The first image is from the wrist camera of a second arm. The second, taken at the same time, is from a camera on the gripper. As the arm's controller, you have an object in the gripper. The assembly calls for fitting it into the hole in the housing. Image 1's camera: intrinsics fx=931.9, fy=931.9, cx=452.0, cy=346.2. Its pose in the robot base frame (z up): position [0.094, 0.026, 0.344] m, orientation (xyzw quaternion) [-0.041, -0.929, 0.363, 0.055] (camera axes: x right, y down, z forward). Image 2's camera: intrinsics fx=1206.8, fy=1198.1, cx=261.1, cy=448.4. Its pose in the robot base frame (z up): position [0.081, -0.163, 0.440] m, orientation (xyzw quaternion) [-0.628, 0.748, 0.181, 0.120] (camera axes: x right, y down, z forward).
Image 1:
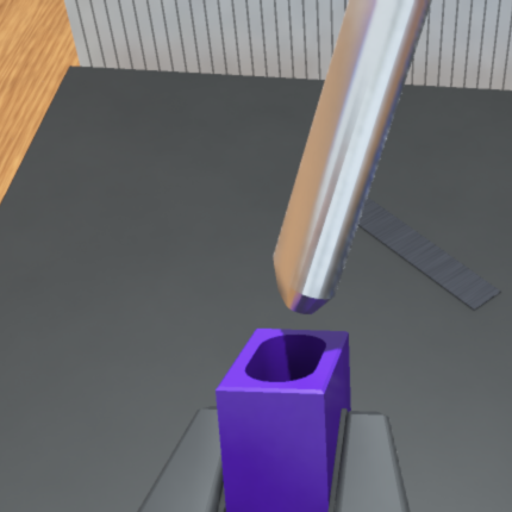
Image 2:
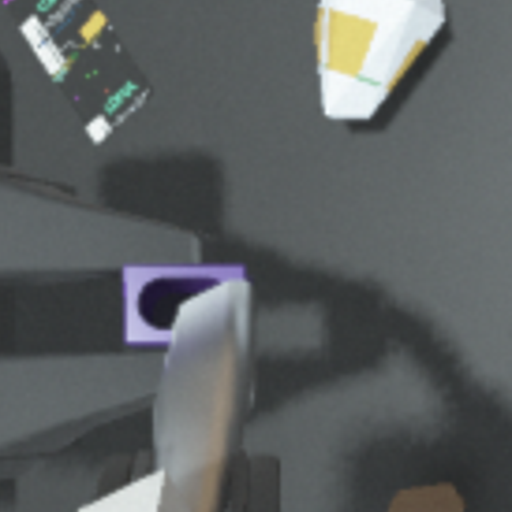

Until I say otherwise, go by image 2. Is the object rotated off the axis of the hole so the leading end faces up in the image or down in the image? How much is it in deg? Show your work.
Leading end at [217, 303]
50 mm back along its center line: [204, 395]
If it were straight, that would be at [207, 275]
The difference has a component of 119.6 px down in the image
At about 7.36 px/mm, that's 119.6 / 7.36 = 16.2 mm
Its tail end leans asin(16.2 / 50) = 19° that way, so its leading end points up in the image
=> up, 19°
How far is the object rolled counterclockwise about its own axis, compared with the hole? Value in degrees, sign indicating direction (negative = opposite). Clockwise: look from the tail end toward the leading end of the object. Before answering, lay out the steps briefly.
Across its leading end, its midline runs from [195, 314] to [239, 291]
Matched to the hole, that would run from [192, 303] to [242, 303]
So it's rolled about 27° counterclockwise
=> 27
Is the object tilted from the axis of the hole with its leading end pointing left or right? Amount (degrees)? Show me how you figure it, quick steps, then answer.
Leading end at [217, 303]
50 mm back along its center line: [204, 395]
If it were straight, that would be at [207, 275]
The difference has a component of 3.9 px left
At about 7.39 px/mm, that's 3.9 / 7.39 = 0.5 mm
Its tail end leans asin(0.5 / 50) = 1° that way, so its leading end points right
=> right, 1°
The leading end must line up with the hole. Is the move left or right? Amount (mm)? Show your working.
Leading end at [217, 303], hole at [184, 303]
Gap along the axis ≈ 6.4 mm
Pushed straight in, it lands at [218, 305]
Its miss has a component of 33.4 px right
Scale that way ≈ 5.54 px/mm
Offset = 33.4 / 5.54 = 6.0 mm
=> left, 6.0 mm
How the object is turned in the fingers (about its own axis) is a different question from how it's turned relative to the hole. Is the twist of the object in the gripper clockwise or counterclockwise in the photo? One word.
counterclockwise
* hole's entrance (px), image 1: [286, 356]
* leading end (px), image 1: [295, 299]
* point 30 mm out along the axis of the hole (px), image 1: [274, 142]
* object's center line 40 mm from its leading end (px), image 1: [381, 24]
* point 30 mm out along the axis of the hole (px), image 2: [174, 289]
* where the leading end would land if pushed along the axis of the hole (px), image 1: [298, 341]
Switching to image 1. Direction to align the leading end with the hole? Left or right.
left
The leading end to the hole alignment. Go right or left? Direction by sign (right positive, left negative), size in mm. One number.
-1.7
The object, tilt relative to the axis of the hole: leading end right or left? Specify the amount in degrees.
left, 18°
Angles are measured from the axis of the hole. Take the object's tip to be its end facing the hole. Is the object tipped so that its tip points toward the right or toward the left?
Its tip points toward the left.
